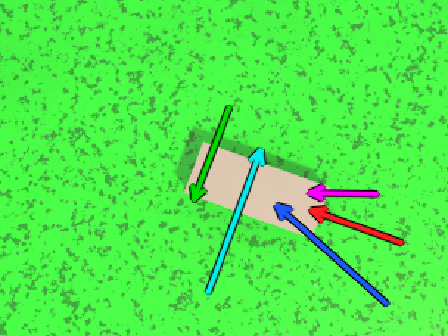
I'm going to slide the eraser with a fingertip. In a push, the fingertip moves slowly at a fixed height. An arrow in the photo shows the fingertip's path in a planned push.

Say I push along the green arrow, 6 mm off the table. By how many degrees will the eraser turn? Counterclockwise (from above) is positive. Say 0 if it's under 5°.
44

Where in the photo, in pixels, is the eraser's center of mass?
[258, 191]

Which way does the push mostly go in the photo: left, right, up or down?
down
